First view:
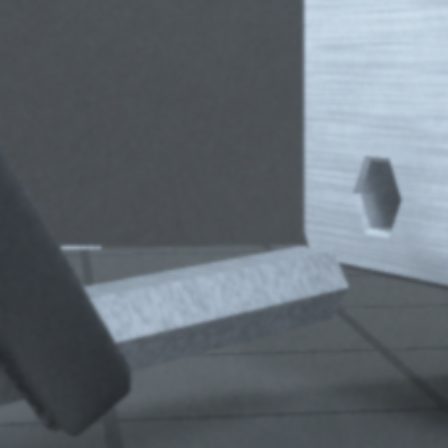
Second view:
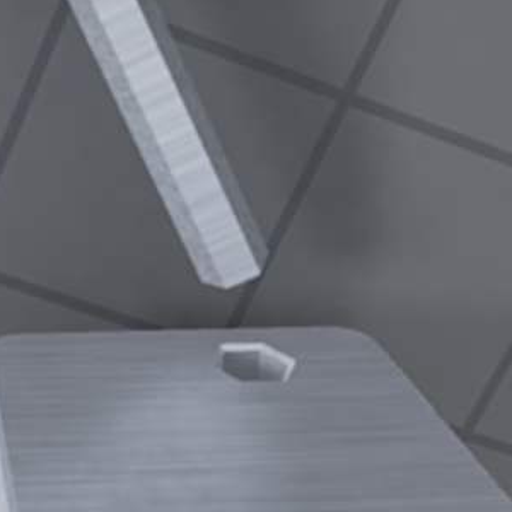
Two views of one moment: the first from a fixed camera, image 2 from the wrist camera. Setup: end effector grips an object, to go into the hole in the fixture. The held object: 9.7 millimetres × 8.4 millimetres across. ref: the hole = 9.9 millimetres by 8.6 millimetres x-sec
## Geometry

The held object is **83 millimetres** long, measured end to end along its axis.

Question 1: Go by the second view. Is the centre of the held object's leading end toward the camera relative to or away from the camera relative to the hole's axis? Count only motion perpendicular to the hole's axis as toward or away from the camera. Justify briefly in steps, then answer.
The second view: leading end at [237, 270], hole at [251, 362]
The first view: leading end at [317, 282], hole at [376, 196]
Let g be the gap along the axis, d the offset away from the second view's camera, and s the offset to the right in the second view
s ≈ -2.8 mm
In the second view it looks 11.8 mm out along the axis: 0.88 g + 0.47 d = 11.8
In the first view it looks 10.1 mm across the axis (down is positive): 0.91 d - 0.41 s = 10.1
Solving: g = 8.2 mm, d = 9.8 mm
Final answer: Away

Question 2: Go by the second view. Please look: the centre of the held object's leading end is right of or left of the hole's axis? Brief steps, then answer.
Leading end at [237, 270], hole at [251, 362]
Gap along the axis ≈ 8.2 mm
Pushed straight in, it lands at [232, 325]
Its miss has a component of 22.2 px left
Scale that way ≈ 7.8 px/mm
Offset = 22.2 / 7.8 = 2.8 mm
Final answer: Left

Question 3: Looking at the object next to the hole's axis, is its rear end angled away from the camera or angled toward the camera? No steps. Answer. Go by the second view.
Toward
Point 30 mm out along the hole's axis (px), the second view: [270, 140]
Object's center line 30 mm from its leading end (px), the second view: [148, 79]
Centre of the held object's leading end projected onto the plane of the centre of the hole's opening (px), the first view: [374, 277]

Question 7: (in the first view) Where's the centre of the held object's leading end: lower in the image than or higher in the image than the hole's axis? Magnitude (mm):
Lower, 10.0 mm

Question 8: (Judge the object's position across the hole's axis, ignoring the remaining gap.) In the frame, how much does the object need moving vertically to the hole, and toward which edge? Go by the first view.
10.0 mm, toward the top edge
